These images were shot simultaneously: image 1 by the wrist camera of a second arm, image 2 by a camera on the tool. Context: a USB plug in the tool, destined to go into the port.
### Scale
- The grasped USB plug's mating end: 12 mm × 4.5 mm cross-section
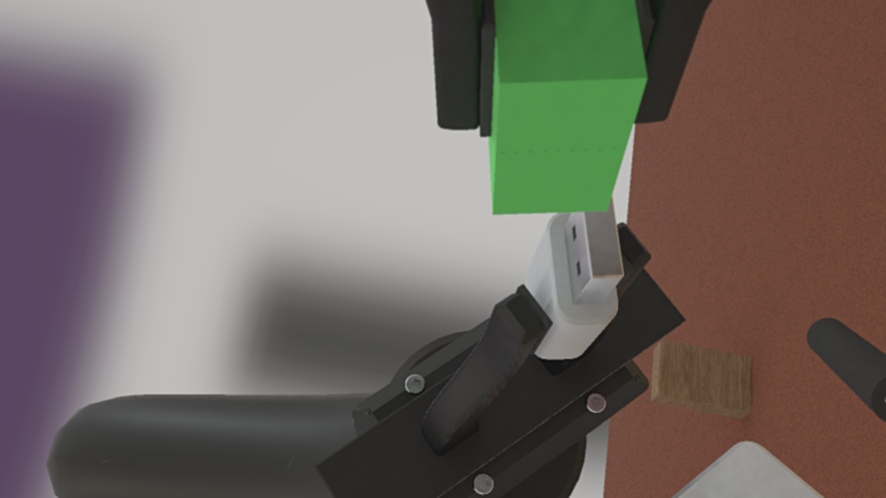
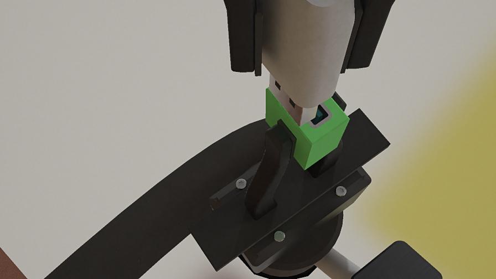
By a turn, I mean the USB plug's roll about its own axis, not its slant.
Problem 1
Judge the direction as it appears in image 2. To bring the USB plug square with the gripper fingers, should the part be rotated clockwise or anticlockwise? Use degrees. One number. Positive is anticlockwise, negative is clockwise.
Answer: -31.3
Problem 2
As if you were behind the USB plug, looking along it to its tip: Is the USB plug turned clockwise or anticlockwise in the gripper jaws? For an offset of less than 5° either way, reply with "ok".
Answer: Anticlockwise
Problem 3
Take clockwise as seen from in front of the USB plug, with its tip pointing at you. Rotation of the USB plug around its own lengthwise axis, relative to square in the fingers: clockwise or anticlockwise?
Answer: Clockwise
